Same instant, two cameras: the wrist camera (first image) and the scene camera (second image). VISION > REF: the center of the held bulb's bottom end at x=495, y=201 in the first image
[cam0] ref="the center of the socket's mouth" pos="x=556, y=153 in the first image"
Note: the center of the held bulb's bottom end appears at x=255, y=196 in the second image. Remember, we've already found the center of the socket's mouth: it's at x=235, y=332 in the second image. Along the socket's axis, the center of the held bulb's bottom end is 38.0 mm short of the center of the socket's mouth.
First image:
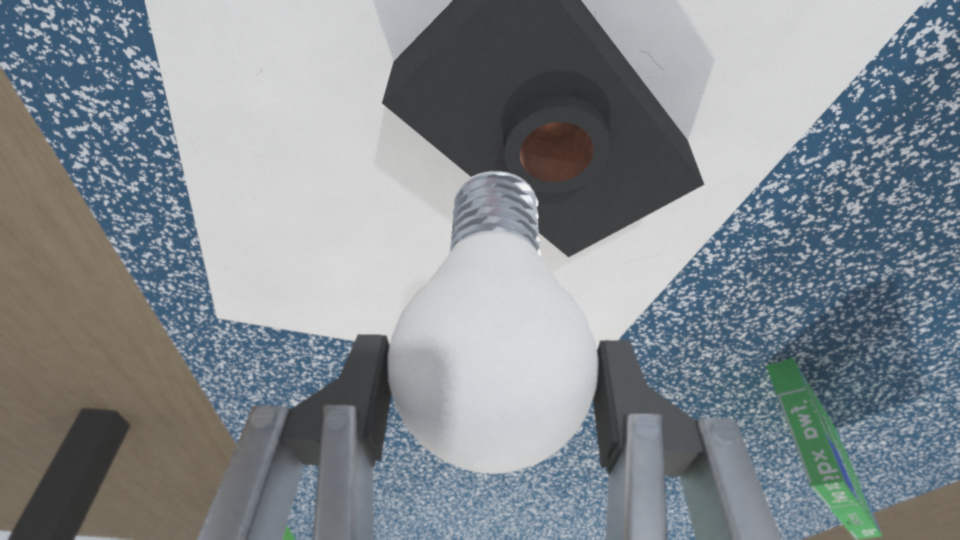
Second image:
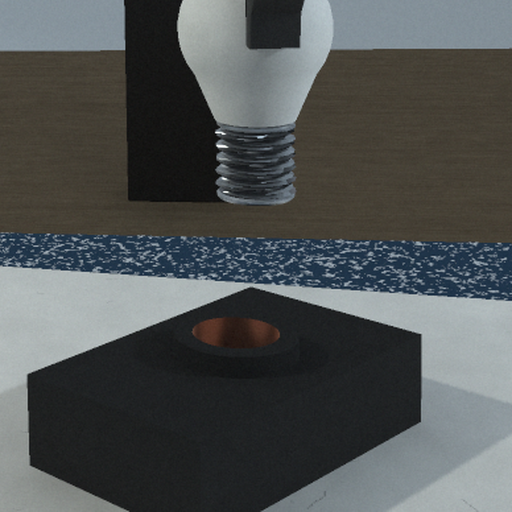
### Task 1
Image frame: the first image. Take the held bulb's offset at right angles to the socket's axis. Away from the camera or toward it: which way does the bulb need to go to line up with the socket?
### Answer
away
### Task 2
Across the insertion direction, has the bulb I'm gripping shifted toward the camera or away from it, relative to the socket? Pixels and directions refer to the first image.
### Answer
It has shifted toward the camera.
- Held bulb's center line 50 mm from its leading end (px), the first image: x=492, y=340
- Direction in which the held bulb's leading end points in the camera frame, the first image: [0.03, -0.77, 0.64]
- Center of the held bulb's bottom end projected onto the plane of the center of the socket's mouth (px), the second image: x=256, y=307
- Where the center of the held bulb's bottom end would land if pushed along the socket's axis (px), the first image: x=497, y=129
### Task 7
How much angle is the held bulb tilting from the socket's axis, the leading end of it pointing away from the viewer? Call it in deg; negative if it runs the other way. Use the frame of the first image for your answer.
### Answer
0
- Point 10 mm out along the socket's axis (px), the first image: x=558, y=171
